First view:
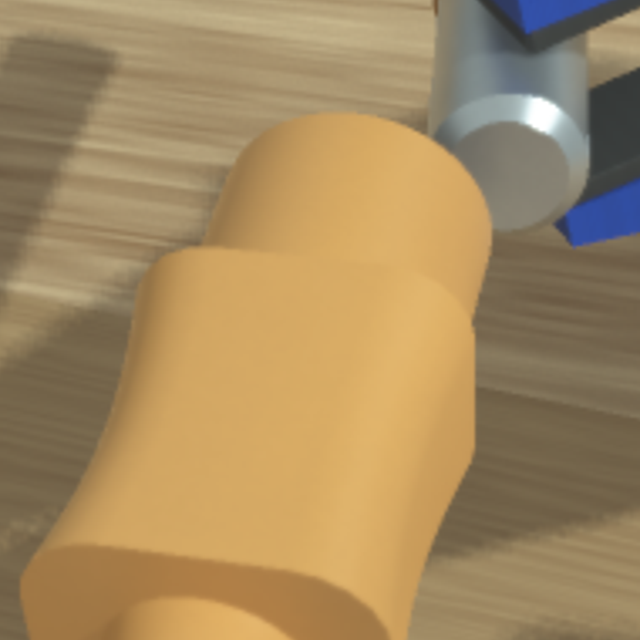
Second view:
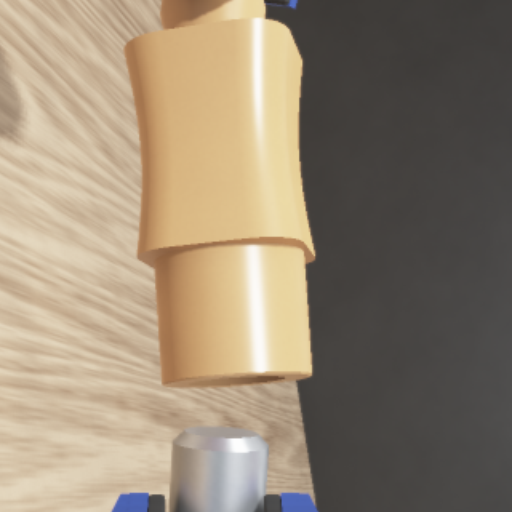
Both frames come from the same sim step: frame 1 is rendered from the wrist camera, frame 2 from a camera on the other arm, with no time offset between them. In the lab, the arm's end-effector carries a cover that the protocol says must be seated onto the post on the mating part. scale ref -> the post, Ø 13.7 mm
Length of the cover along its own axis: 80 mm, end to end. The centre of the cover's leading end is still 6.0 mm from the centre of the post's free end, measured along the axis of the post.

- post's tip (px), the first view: [505, 176]
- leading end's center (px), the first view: [356, 220]
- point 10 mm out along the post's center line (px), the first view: [503, 240]
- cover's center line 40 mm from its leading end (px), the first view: [240, 577]
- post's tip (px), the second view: [221, 432]
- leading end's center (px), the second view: [236, 381]
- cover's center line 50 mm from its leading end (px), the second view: [215, 51]
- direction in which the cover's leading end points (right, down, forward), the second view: [0.06, 1.00, -0.02]
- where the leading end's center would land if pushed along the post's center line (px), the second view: [234, 420]
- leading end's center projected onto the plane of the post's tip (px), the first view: [361, 182]

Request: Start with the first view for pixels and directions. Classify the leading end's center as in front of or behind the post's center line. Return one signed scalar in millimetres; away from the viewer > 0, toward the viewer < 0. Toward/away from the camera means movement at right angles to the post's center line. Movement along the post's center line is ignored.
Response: 1.3

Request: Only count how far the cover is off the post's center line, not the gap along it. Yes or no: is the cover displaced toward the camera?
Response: No

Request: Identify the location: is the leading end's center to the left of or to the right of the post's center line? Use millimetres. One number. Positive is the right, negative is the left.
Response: -12.0

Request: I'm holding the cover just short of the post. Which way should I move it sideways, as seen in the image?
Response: Right.

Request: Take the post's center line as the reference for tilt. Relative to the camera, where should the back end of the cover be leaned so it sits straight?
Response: Toward the camera

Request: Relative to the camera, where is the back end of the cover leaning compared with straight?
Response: Away from the camera

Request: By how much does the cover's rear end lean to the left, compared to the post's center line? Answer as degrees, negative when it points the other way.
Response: 8

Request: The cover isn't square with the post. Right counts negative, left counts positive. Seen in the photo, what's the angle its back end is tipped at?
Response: 8°
